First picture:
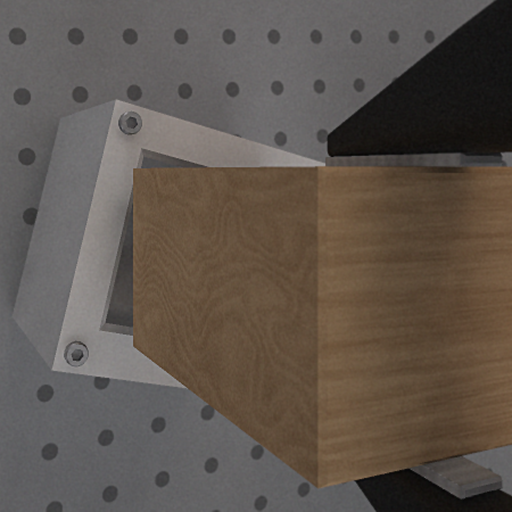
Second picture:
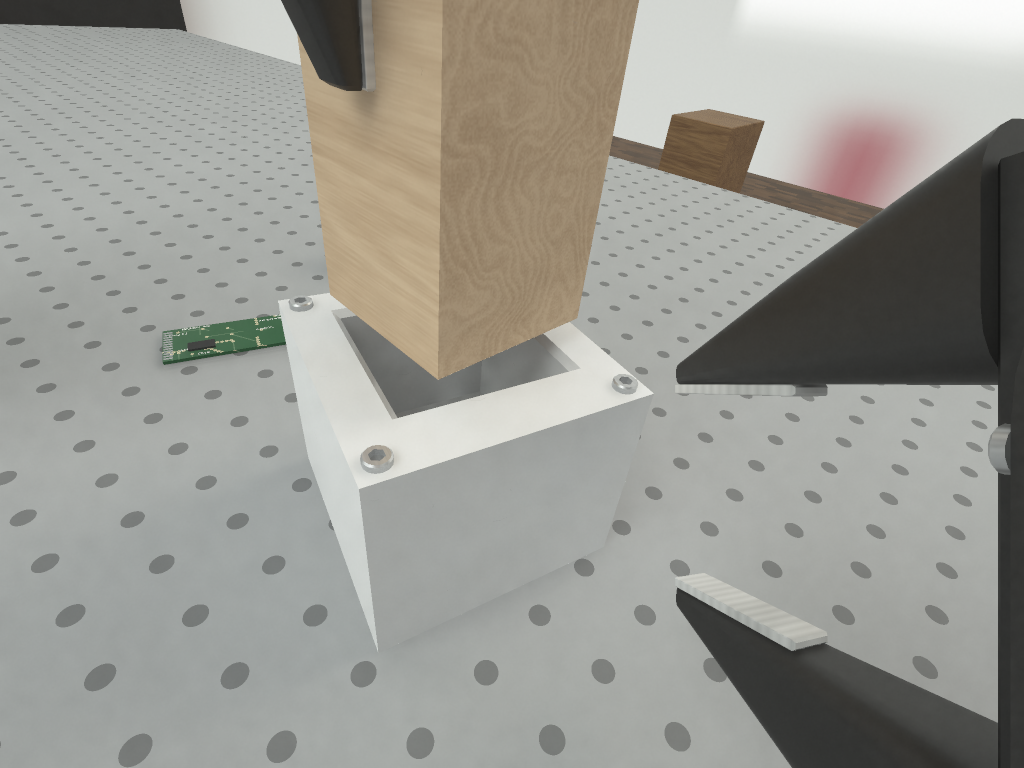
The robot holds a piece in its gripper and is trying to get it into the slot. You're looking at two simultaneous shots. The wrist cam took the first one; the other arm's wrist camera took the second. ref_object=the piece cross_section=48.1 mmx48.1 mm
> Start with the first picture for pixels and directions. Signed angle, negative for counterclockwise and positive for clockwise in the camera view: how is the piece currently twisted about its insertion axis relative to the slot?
-14°

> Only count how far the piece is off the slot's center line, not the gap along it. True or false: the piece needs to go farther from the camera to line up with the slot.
True

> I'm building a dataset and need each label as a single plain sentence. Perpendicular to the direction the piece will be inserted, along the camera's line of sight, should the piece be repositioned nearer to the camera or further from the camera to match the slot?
It should be repositioned further from the camera.

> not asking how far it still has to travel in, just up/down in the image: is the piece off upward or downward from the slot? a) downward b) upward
b

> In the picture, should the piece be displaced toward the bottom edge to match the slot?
Yes

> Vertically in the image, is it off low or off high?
High
